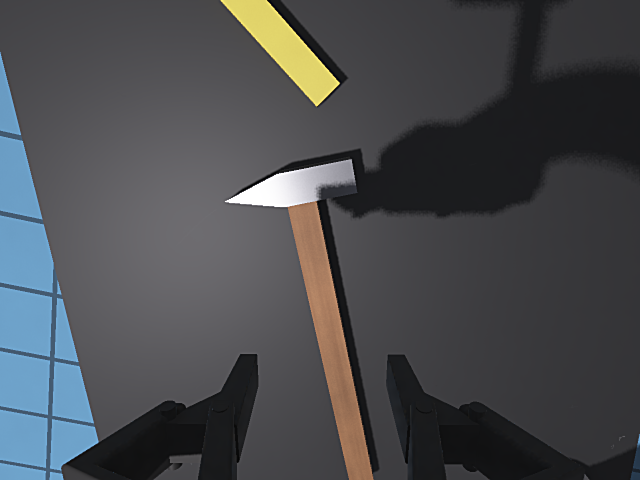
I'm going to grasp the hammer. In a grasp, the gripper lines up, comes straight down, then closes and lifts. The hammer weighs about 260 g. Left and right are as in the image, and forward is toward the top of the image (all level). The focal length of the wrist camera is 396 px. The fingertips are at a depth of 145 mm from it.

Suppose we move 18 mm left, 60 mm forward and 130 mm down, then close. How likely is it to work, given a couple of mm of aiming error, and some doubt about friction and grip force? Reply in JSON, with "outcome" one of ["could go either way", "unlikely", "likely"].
{"outcome": "unlikely"}

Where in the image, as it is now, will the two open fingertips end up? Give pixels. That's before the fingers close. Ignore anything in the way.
(258, 167) and (331, 167)

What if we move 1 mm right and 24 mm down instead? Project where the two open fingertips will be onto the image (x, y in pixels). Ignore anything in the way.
(269, 336) and (379, 336)

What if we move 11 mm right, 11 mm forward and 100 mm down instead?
(301, 255) and (379, 255)

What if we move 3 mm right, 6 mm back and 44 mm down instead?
(279, 325) and (377, 325)

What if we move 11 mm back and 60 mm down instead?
(277, 319) and (367, 320)

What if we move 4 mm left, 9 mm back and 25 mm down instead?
(259, 353) and (368, 354)

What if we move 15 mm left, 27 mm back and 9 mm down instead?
(226, 415) and (342, 415)

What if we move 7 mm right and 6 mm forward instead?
(276, 355) and (407, 356)

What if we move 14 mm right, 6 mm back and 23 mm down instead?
(301, 349) and (411, 350)
